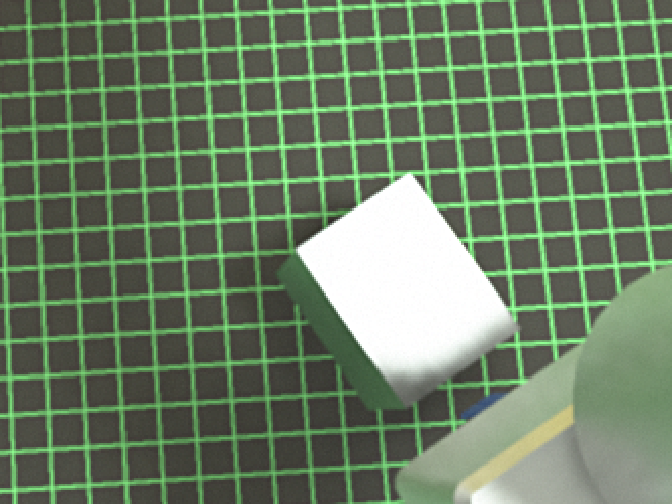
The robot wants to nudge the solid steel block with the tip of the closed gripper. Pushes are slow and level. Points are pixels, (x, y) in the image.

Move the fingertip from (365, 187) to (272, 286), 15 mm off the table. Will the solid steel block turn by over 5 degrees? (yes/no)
yes
